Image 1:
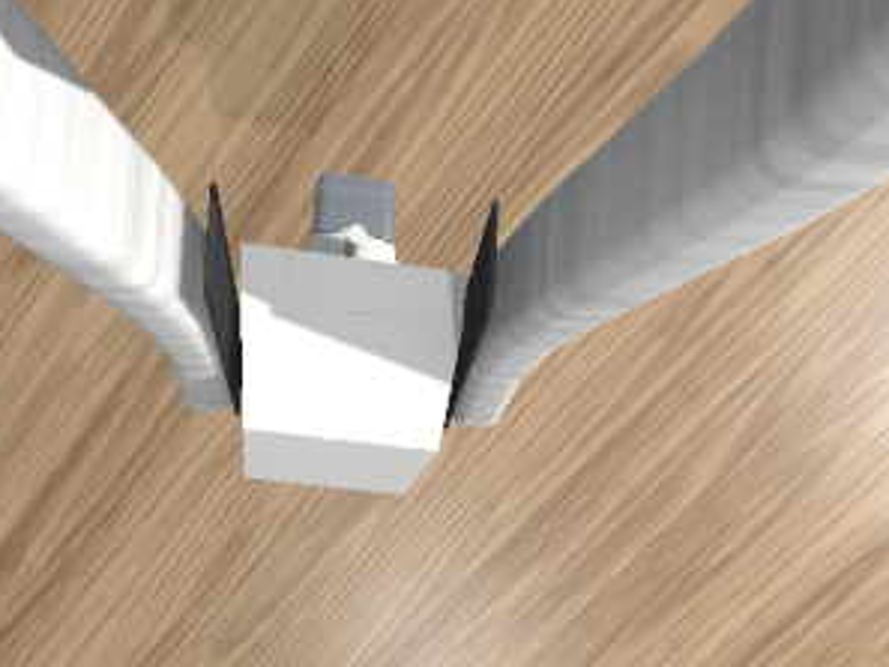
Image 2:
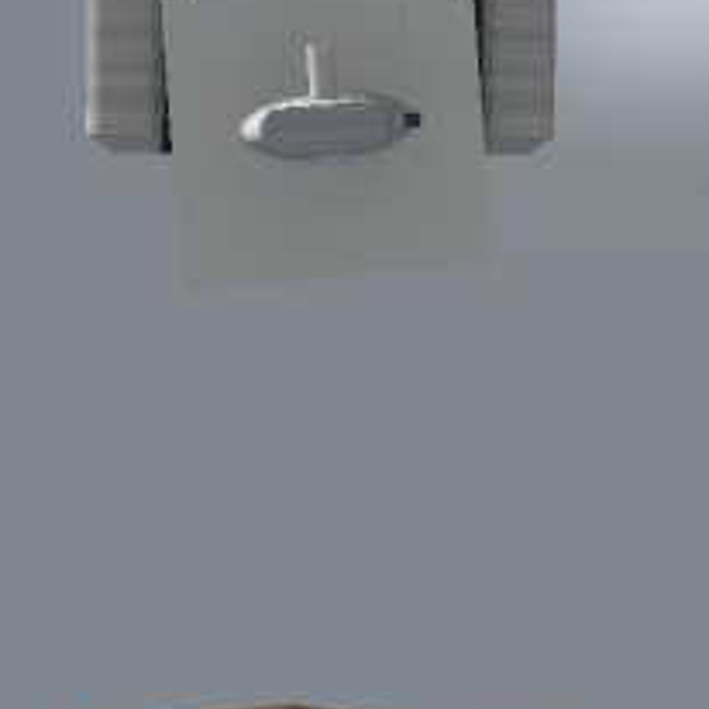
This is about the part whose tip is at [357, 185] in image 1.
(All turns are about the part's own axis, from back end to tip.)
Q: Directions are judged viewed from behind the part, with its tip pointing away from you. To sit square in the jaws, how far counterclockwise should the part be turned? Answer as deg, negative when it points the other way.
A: +5
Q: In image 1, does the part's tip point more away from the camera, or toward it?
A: away
